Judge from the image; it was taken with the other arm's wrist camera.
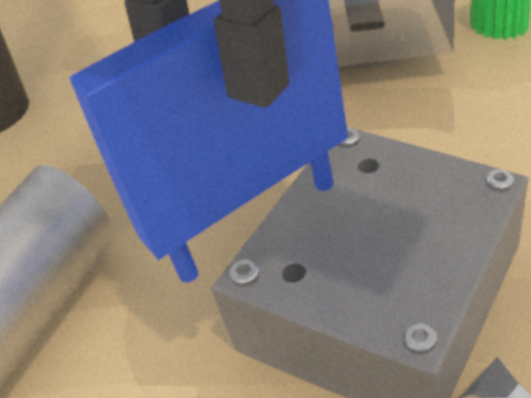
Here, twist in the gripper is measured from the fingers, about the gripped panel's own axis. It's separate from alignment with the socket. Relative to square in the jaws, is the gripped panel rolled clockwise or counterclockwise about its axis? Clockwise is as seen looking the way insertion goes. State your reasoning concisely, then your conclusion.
Across its bottom, its midline runs from [181, 282] to [331, 181]
Square in the fingers, that would run from [206, 299] to [306, 169]
So it's rolled about 22° clockwise
Answer: clockwise
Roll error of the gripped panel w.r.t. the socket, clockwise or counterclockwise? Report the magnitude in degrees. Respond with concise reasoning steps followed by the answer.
Across its bottom, its midline runs from [181, 282] to [331, 181]
Matched to the socket, that would run from [206, 299] to [306, 169]
So it's rolled about 22° clockwise
Answer: clockwise, 22°
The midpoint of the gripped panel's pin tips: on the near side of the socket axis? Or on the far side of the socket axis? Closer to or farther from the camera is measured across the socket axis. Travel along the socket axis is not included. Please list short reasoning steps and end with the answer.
Bottom at [259, 229], socket at [333, 215]
Gap along the axis ≈ 6.7 mm
Pushed straight in, it lands at [264, 250]
Its miss has a component of 21.6 px to the near side
Scale that way ≈ 3.37 px/mm
Offset = 21.6 / 3.37 = 6.4 mm
Answer: near side
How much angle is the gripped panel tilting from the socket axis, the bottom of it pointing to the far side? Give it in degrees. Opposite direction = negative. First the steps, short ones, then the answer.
If it were straight, the gripped panel would be seen about 44° from end-on
It's seen about 45° from end-on
Its rear end leans 45 - 44 = 1° to the far side, so its bottom points to the near side
Answer: -1
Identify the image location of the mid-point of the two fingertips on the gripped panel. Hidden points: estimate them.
[212, 78]
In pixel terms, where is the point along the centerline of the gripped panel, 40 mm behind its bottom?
[213, 68]
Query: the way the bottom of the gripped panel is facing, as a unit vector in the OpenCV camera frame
[0.05, 0.72, 0.69]
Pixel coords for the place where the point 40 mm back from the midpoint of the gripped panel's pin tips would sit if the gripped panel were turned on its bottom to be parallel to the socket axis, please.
[220, 69]
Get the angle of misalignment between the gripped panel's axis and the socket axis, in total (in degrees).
2°
